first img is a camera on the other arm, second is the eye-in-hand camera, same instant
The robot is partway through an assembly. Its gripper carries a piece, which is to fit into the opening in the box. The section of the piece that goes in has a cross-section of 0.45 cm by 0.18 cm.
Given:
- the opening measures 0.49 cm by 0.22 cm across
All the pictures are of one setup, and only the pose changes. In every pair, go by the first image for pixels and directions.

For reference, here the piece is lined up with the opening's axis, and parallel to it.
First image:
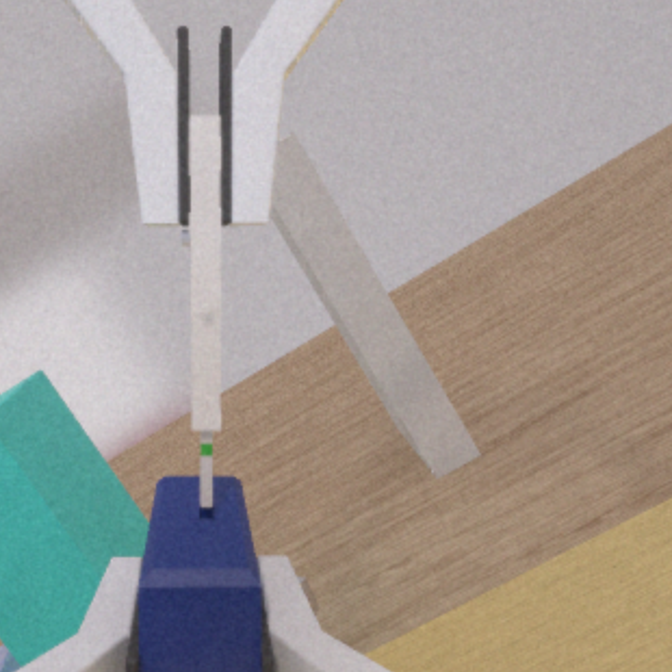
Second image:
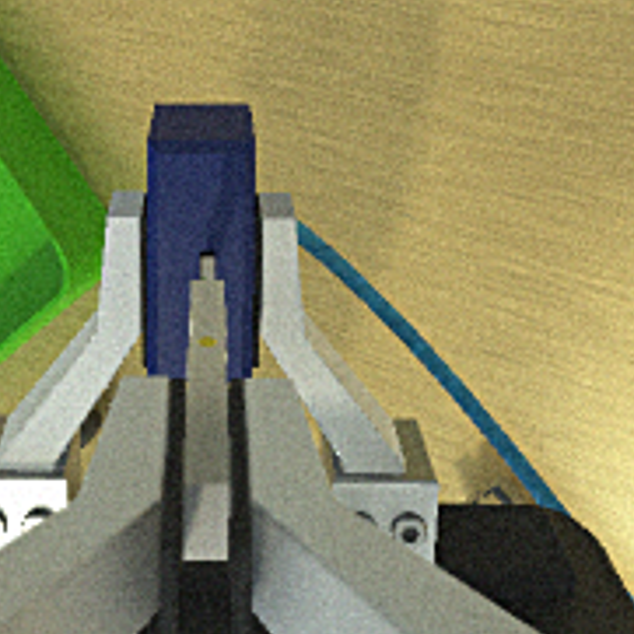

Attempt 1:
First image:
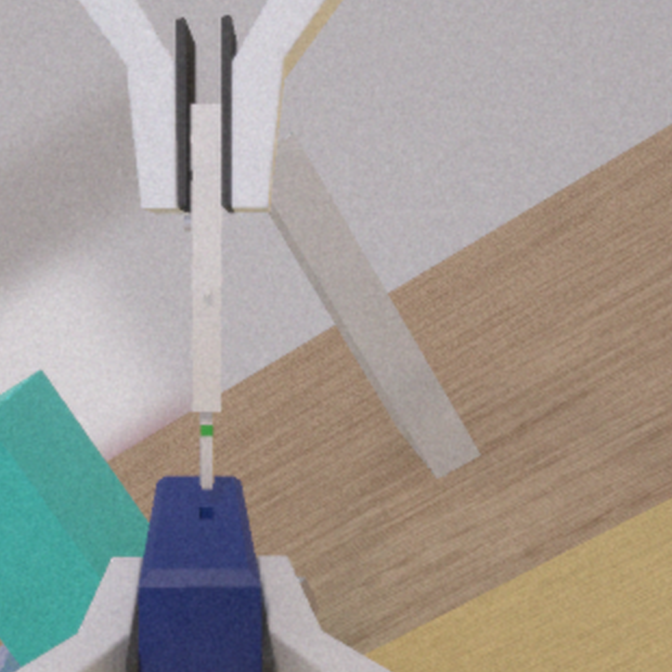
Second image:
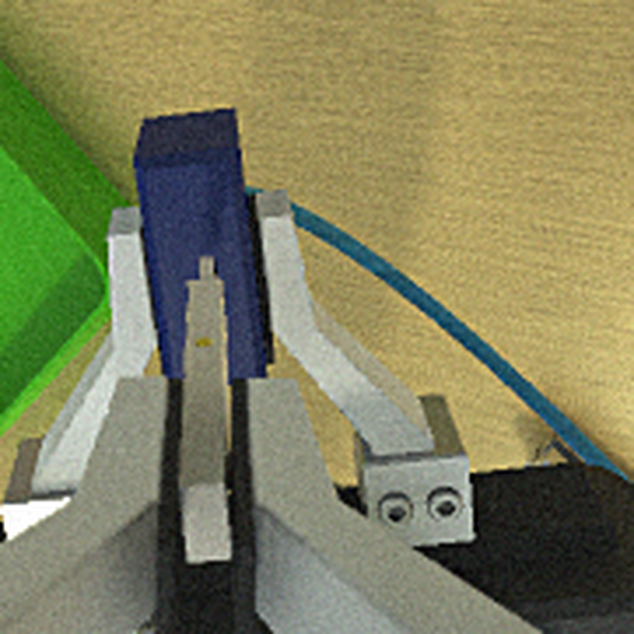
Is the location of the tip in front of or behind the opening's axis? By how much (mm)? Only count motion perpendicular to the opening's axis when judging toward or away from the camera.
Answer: 2.1 mm behind

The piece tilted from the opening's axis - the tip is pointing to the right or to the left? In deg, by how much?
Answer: 0 degrees

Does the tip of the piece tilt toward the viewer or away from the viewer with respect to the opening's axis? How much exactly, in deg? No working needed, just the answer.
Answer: 1 degree toward
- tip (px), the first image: (207, 484)
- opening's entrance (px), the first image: (206, 513)

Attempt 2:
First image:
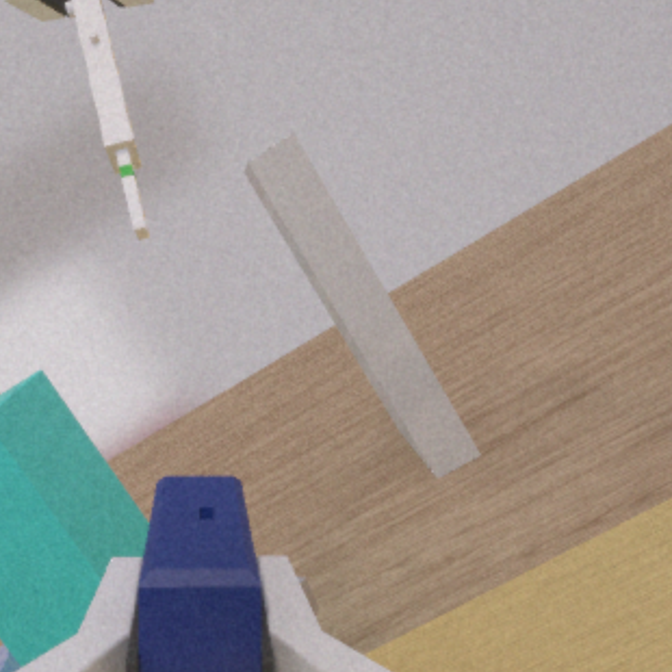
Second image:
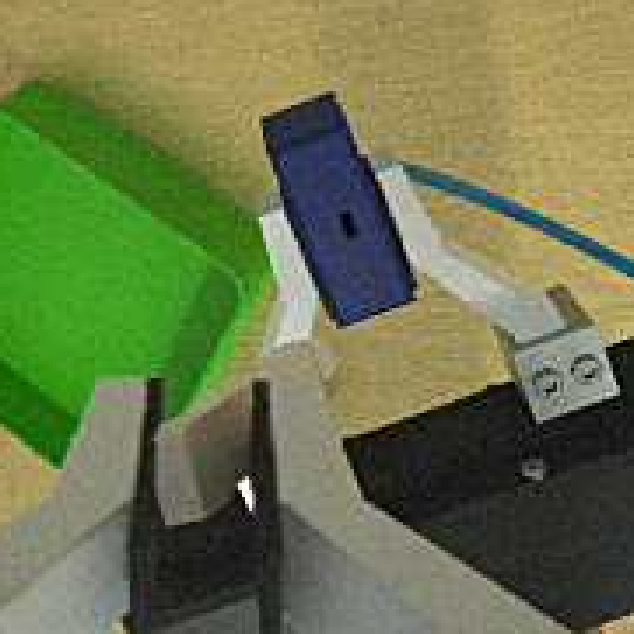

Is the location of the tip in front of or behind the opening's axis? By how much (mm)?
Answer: 0.6 mm behind

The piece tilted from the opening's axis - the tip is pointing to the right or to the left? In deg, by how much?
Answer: 12 degrees right

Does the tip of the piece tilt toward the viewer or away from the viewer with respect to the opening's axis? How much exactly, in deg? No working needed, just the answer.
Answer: 22 degrees toward
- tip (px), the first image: (141, 233)
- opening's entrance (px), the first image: (206, 513)

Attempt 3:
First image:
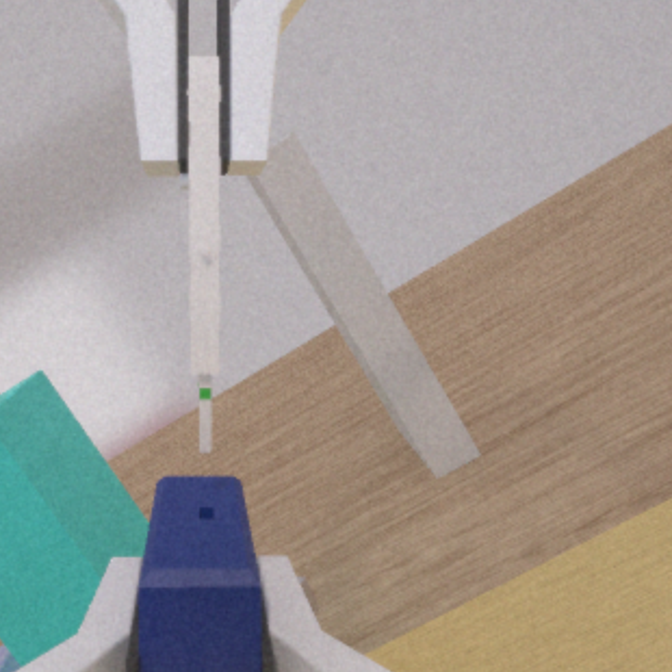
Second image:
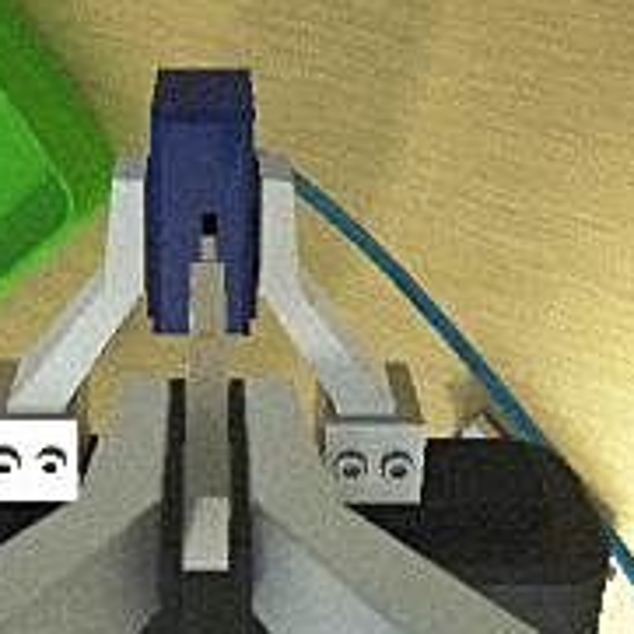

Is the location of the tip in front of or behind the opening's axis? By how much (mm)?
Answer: 1.6 mm behind

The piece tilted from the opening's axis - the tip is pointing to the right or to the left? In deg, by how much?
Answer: 0 degrees

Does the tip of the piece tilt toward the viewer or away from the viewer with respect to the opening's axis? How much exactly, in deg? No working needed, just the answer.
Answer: 0 degrees
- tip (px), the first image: (205, 448)
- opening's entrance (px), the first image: (206, 513)
